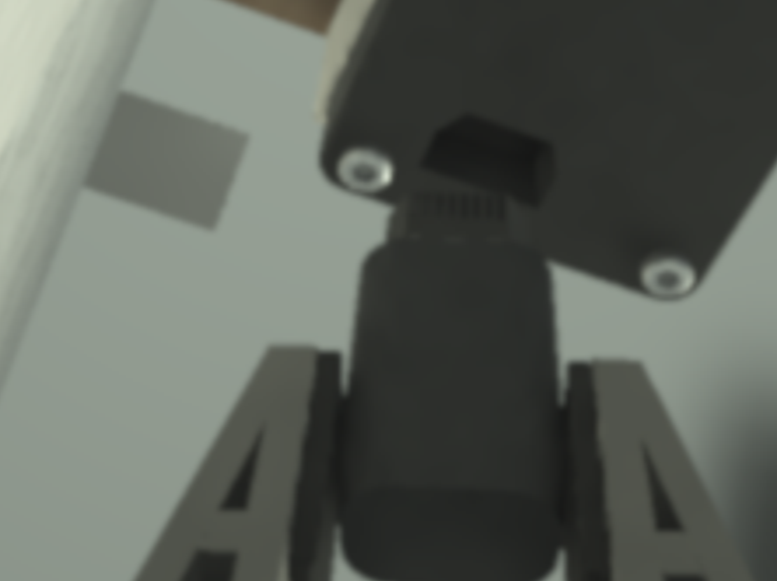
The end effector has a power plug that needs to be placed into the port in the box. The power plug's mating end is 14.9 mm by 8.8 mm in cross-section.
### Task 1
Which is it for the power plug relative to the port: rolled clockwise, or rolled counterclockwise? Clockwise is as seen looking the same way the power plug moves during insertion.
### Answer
counterclockwise

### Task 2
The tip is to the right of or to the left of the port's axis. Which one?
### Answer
left

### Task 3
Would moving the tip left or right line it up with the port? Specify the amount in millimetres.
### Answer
4.2 mm right

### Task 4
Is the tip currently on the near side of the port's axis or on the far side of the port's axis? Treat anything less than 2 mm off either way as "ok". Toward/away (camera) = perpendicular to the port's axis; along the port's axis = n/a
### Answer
near side

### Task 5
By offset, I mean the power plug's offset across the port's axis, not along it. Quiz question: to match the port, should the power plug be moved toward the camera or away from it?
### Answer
Away from it
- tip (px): (457, 224)
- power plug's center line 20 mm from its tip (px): (453, 378)
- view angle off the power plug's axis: 42°
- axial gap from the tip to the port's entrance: 15.5 mm
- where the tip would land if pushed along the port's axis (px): (458, 133)
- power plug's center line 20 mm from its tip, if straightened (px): (456, 375)
